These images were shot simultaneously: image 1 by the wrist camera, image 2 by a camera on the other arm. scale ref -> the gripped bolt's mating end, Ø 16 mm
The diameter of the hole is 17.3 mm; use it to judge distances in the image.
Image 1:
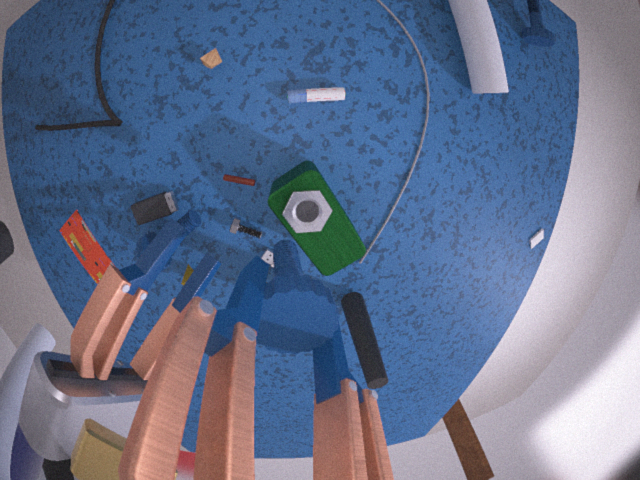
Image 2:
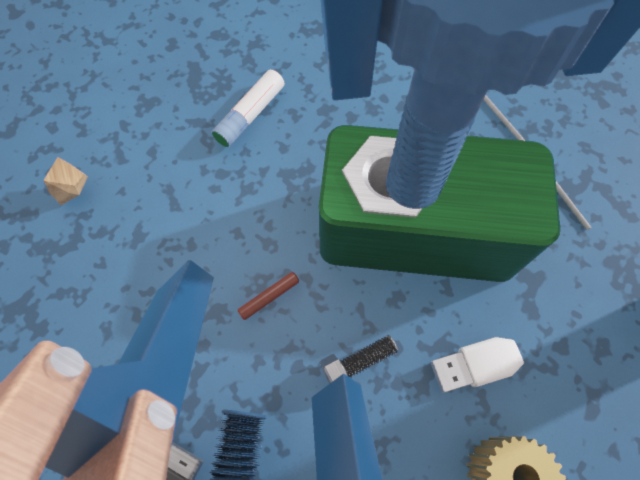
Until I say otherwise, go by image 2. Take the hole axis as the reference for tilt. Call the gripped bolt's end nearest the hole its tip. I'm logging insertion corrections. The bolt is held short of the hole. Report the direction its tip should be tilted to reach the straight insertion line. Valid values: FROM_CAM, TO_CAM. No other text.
FROM_CAM

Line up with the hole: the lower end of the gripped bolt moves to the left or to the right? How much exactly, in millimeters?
left, 7.2 mm

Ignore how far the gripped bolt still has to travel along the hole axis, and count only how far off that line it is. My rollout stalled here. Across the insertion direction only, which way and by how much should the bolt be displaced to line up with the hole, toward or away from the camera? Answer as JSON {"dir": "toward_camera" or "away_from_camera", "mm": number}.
{"dir": "away_from_camera", "mm": 19.7}

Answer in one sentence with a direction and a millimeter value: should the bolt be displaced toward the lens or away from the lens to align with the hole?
It should be displaced 19.7 mm away from the lens.

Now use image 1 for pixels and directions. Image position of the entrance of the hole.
[307, 212]

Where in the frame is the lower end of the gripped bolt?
[285, 250]

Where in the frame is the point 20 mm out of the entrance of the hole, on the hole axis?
[309, 224]

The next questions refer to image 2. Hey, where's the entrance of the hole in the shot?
[392, 173]

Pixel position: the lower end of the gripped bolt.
[412, 186]

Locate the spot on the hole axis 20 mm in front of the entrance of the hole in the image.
[401, 140]

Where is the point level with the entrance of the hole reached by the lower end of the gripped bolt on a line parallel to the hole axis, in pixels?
[398, 227]

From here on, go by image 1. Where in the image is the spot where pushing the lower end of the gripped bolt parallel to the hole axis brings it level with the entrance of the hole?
[285, 230]

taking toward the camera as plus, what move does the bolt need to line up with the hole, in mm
+13.2 mm

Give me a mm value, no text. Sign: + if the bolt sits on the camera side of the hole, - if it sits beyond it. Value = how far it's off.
-13.2
